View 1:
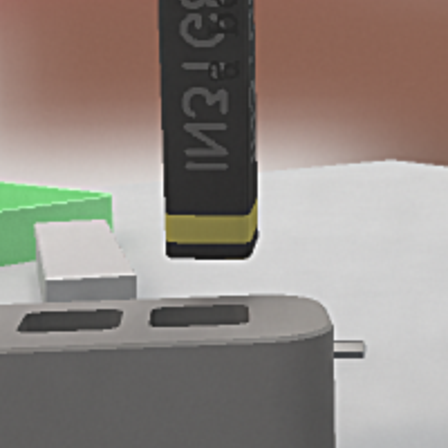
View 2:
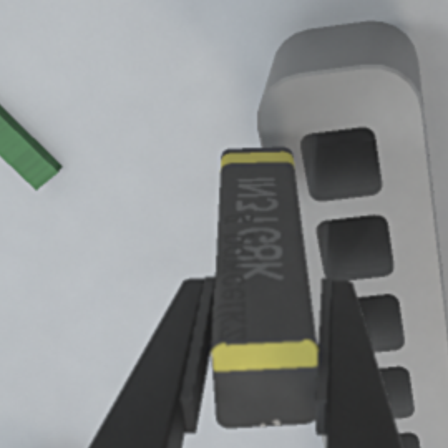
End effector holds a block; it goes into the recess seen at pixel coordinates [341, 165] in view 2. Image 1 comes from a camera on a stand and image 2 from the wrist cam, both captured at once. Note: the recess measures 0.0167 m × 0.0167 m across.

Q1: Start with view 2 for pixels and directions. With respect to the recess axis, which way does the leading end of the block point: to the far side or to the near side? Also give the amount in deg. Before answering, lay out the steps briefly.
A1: If it were straight, the block would be seen about 26° from end-on
It's seen about 24° from end-on
Its rear end leans 26 - 24 = 2° to the near side, so its leading end points to the far side
Final answer: far side, 2 deg

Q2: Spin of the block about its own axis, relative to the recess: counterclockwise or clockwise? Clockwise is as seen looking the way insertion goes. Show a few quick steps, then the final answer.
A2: Across its leading end, its midline runs from (222, 181) to (293, 179)
Matched to the recess, that would run from (222, 186) to (293, 174)
So it's rolled about 9° clockwise
Final answer: clockwise

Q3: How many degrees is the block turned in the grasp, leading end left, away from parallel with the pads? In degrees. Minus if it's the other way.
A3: 6
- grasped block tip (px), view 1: (213, 247)
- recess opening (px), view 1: (199, 315)
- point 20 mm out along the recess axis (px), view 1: (195, 198)
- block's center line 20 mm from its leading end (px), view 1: (210, 138)
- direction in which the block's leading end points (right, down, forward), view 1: [0.00, 0.97, 0.26]
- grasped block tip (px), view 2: (258, 180)
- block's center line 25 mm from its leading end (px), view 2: (260, 233)
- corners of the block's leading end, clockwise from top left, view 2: (220, 148), (293, 146), (294, 211), (224, 213)
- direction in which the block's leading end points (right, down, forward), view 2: [-0.10, -0.47, 0.88]
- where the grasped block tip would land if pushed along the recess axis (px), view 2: (262, 163)
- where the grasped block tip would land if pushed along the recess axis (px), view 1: (214, 295)
